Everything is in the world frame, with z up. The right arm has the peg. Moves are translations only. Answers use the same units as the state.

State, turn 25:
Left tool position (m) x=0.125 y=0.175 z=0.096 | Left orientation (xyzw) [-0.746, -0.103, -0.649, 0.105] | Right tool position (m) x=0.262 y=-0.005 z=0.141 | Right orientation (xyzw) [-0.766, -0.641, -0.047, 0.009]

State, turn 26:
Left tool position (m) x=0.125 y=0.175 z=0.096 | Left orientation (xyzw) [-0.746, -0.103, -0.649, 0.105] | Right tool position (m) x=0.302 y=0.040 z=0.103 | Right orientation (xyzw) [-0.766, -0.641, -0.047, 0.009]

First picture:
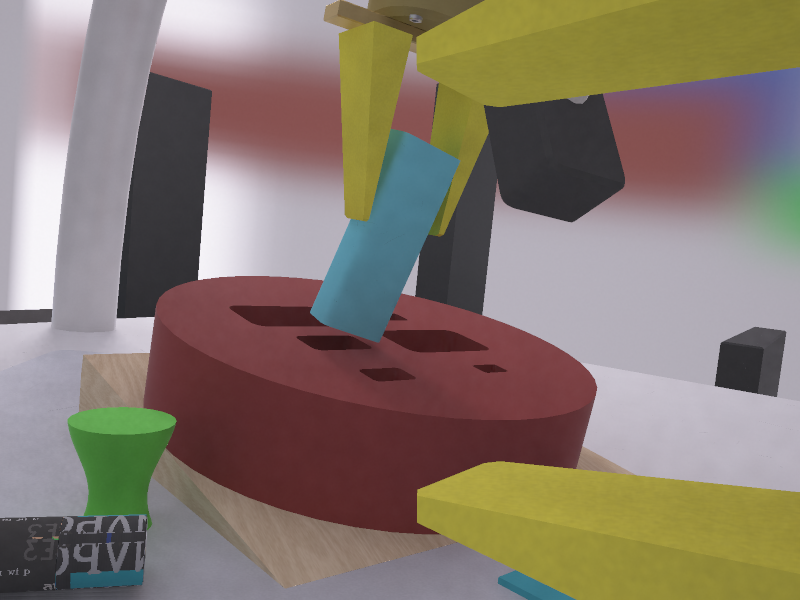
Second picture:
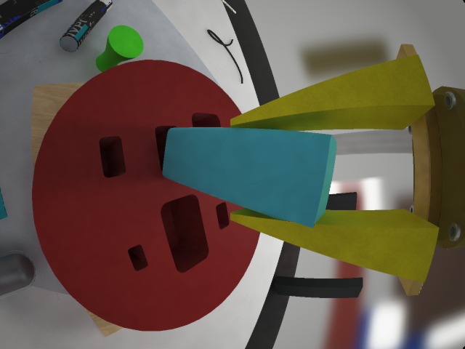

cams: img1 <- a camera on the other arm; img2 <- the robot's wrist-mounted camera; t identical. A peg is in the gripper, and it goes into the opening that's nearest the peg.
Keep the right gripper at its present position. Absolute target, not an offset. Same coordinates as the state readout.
x=0.302 y=0.040 z=0.103
